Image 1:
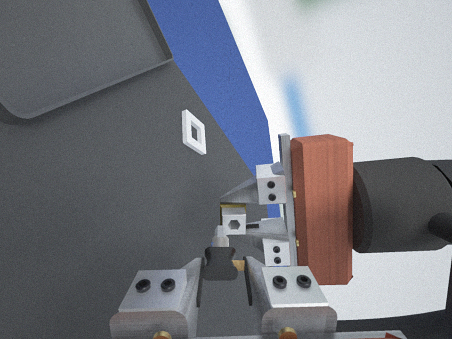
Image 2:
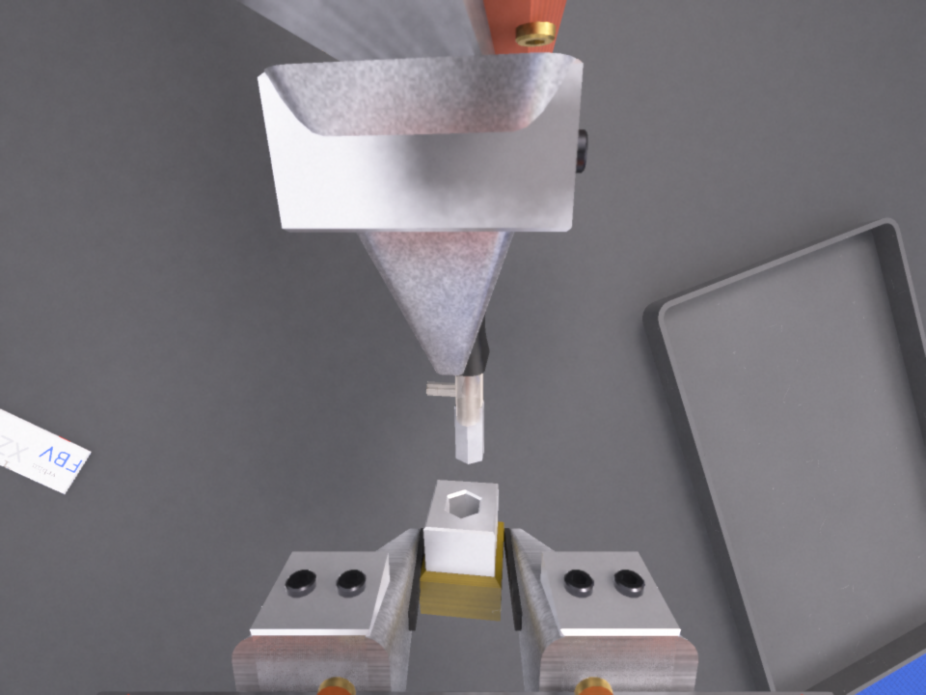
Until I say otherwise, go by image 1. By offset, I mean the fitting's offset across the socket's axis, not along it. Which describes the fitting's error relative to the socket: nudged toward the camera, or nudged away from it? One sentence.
It's nudged toward the camera.
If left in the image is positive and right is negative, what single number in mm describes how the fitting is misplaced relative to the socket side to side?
+8.8 mm
